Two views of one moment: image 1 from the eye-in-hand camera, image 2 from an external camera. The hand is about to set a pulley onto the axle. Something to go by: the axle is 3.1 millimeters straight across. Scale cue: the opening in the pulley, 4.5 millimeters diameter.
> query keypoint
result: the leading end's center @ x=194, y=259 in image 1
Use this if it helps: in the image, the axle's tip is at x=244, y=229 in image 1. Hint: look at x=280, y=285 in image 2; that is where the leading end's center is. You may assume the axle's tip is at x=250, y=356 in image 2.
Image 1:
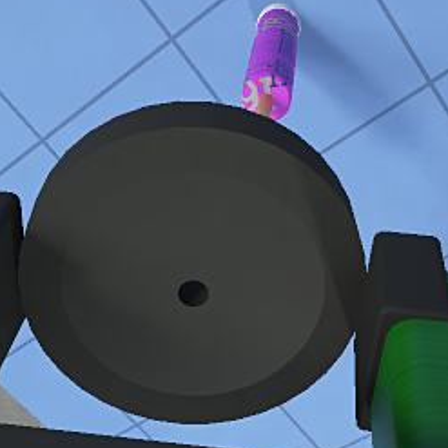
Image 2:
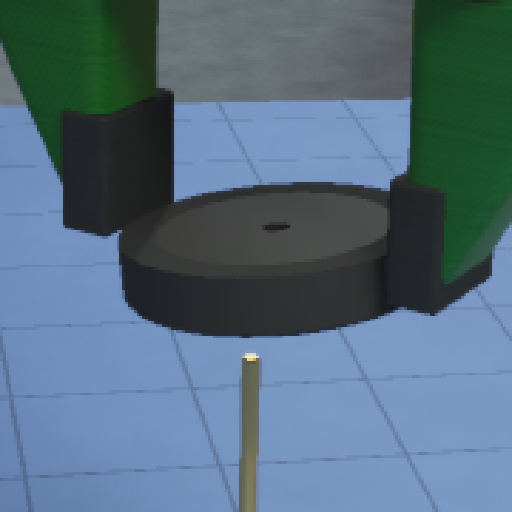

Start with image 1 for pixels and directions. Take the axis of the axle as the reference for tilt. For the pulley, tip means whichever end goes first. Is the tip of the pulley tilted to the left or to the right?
The tip is tilted to the left.
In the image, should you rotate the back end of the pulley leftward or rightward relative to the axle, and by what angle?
Leftward, 6°
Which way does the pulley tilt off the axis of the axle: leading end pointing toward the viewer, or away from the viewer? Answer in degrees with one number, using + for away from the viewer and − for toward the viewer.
+1
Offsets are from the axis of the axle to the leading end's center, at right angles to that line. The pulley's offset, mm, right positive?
-7 mm
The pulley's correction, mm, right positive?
7 mm
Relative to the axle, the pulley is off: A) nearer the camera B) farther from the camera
A
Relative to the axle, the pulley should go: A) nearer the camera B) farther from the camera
B
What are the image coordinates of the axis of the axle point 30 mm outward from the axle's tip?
x=226, y=334
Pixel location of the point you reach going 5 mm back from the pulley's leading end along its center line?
x=193, y=276
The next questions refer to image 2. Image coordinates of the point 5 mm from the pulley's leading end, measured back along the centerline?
x=277, y=255
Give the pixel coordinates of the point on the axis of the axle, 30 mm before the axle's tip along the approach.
x=254, y=181
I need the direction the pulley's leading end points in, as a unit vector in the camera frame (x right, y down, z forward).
[0.05, 0.93, 0.37]
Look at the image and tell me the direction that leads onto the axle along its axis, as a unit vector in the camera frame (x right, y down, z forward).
[-0.05, 0.91, 0.41]
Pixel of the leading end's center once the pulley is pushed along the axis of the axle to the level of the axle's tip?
x=278, y=370
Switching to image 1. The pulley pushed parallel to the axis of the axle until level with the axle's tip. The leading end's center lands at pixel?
x=205, y=213
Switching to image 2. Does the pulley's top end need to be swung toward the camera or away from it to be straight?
The top end needs to be swung toward the camera.
